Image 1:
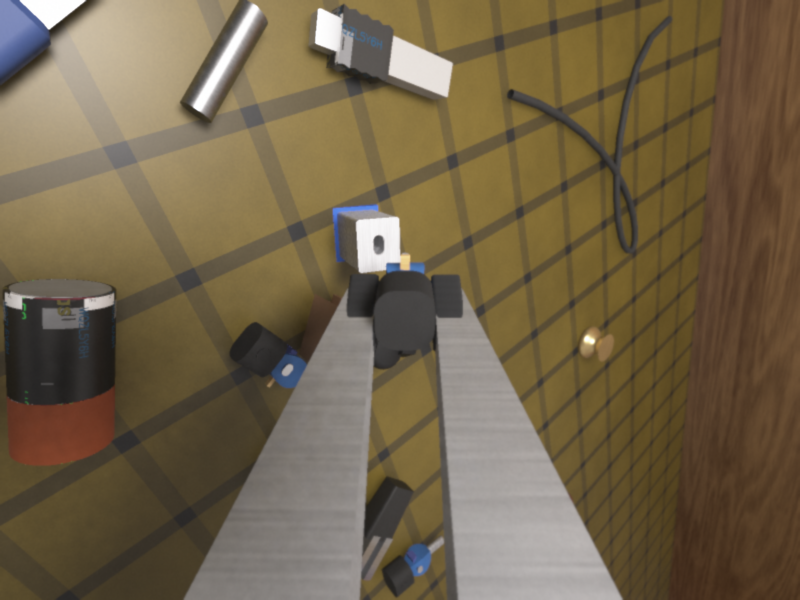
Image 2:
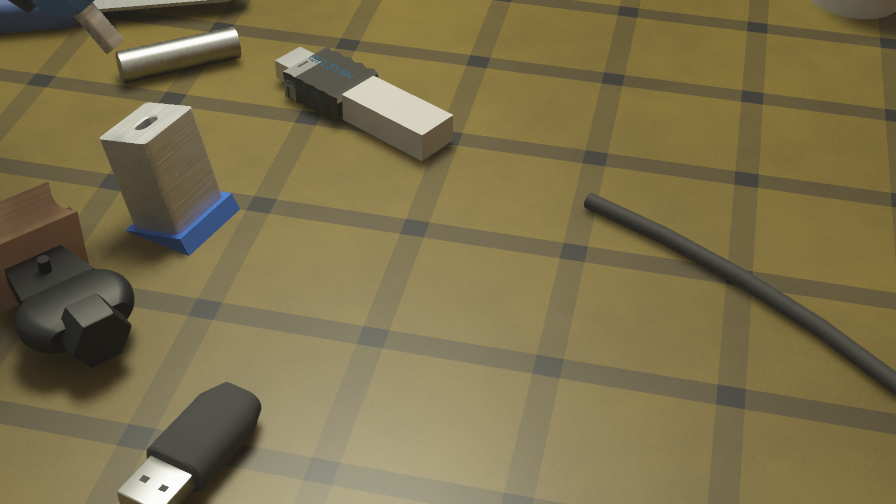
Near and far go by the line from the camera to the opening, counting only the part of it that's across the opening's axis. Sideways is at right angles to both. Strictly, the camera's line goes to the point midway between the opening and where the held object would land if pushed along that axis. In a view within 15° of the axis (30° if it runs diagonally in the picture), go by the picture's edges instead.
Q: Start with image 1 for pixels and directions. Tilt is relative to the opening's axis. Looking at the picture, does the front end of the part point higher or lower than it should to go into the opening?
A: higher
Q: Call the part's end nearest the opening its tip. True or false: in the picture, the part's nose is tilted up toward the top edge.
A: True
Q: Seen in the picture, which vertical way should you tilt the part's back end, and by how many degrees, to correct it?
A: Up, 18°
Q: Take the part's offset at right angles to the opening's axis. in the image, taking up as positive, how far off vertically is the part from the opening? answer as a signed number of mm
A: -0.8 mm
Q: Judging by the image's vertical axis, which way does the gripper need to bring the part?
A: Up
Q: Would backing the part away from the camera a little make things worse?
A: Yes
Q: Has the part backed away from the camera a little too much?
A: Yes
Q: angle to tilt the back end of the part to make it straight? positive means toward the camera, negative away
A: -17°
